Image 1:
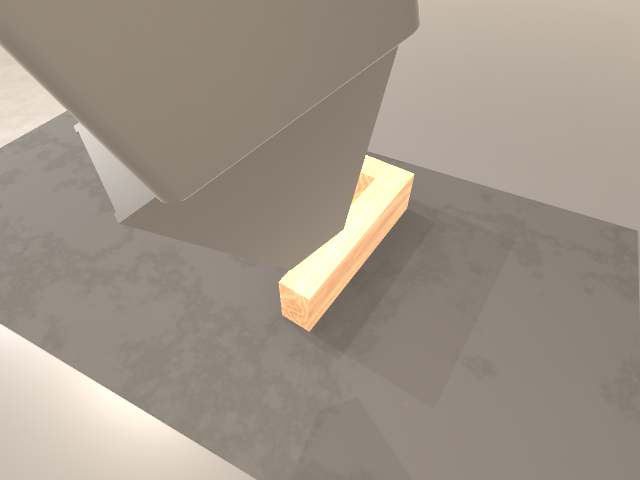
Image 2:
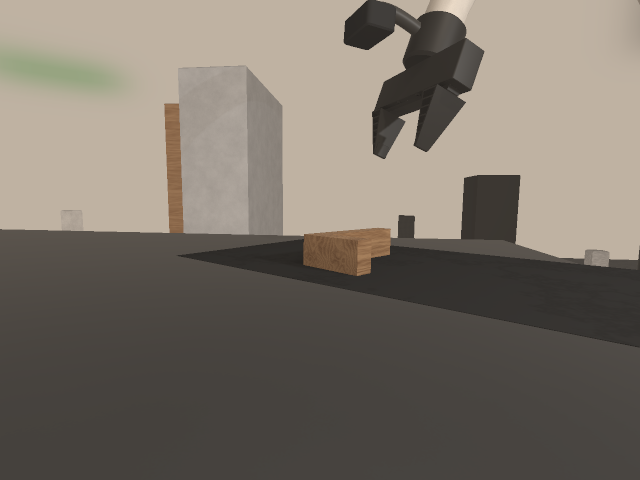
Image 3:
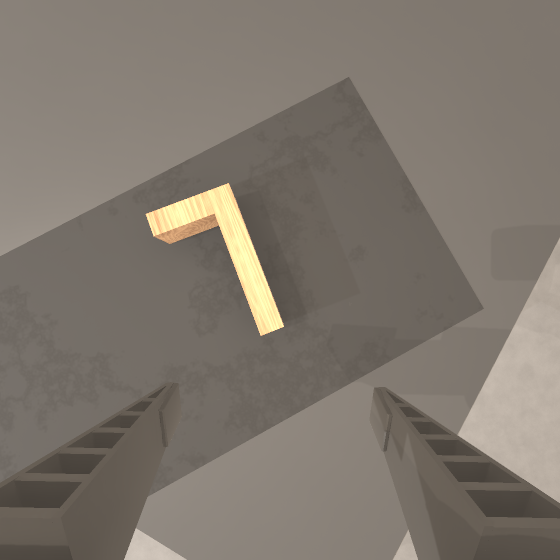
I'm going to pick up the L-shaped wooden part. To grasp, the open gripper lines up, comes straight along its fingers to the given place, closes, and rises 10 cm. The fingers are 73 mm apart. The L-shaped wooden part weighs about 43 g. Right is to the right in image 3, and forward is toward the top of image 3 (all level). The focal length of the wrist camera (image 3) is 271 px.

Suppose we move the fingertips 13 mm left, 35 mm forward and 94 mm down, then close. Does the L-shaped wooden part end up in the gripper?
Yes
